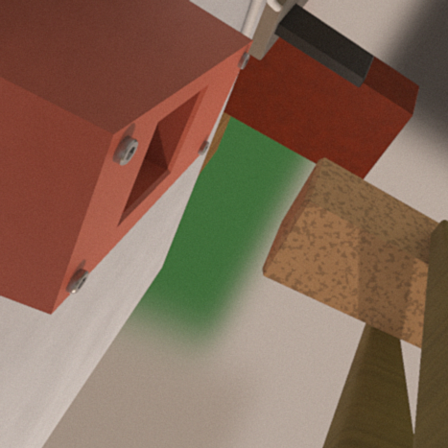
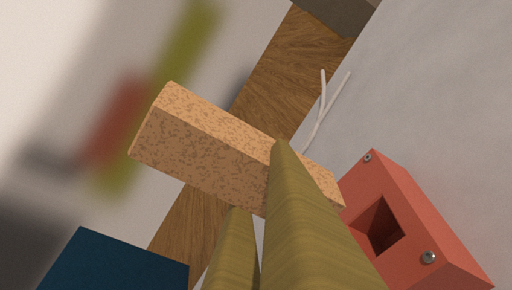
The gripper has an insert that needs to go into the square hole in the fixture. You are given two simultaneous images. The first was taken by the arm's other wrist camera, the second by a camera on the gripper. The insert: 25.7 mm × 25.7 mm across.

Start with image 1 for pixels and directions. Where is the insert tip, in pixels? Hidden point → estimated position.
(291, 212)

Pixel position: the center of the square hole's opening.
(165, 151)

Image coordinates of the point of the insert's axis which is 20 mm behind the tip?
(356, 245)

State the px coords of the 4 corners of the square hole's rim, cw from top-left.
(158, 124), (206, 88), (170, 171), (119, 222)

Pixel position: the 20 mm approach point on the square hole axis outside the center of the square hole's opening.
(242, 191)

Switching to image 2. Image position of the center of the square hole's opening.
(371, 229)

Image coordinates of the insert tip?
(323, 205)

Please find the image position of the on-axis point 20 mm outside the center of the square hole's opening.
(344, 215)

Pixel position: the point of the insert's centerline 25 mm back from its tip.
(283, 185)

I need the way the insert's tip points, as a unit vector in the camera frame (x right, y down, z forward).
[0.83, 0.46, 0.31]

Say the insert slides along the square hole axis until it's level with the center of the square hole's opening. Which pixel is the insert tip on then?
(370, 230)

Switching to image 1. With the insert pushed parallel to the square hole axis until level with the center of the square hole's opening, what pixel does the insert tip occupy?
(167, 147)

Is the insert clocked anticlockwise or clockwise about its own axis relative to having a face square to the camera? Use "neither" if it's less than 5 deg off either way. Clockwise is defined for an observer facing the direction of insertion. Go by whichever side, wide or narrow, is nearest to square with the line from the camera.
anticlockwise

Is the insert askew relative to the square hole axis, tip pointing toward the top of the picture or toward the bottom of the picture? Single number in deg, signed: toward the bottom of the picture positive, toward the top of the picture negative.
0

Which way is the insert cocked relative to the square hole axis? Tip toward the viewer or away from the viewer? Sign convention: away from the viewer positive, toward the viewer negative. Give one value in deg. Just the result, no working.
0

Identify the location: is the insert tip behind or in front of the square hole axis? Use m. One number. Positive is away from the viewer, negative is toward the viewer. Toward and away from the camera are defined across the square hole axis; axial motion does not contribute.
-0.0004

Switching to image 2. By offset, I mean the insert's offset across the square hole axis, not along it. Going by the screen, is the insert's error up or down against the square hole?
The error is down on the screen.

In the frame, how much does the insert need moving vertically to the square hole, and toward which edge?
0.8 mm, toward the top edge

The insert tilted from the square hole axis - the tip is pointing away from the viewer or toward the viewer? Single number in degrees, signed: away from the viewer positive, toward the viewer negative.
0
